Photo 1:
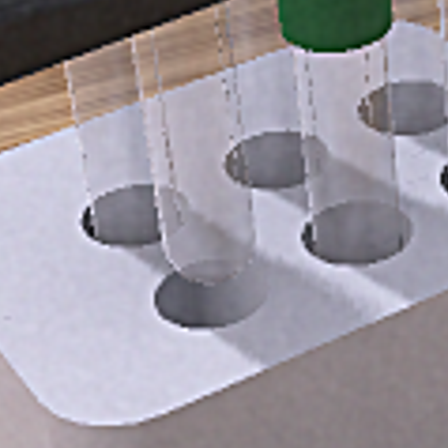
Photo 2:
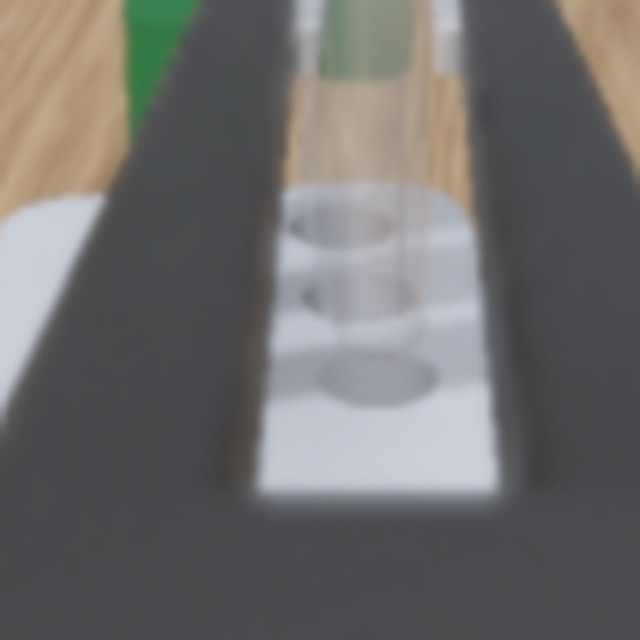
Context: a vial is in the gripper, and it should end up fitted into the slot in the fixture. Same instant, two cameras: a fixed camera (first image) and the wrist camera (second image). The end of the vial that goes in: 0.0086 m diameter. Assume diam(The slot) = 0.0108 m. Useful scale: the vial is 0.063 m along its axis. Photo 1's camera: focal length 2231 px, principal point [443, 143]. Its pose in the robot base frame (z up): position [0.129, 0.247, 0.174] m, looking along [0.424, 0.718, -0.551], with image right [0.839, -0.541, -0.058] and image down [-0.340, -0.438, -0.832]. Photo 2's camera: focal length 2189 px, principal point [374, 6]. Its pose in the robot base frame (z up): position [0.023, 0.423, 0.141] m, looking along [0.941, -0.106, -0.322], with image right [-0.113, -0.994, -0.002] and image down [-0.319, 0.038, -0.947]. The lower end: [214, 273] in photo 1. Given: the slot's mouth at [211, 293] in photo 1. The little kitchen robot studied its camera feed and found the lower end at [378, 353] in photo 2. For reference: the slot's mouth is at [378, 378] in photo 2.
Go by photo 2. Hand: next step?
It's lined up and straight, so push it straight in.
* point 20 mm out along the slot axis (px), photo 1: [185, 115]
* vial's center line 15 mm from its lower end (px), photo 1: [195, 140]
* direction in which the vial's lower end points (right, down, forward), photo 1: [0.06, 0.83, 0.55]
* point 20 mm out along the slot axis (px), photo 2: [377, 167]
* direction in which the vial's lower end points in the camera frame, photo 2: [0.00, 0.95, 0.32]
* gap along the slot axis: 2 mm
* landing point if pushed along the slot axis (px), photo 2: [378, 375]
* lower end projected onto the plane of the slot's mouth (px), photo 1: [217, 291]

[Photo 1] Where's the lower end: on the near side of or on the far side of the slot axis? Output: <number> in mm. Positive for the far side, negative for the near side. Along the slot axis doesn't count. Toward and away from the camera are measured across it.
0
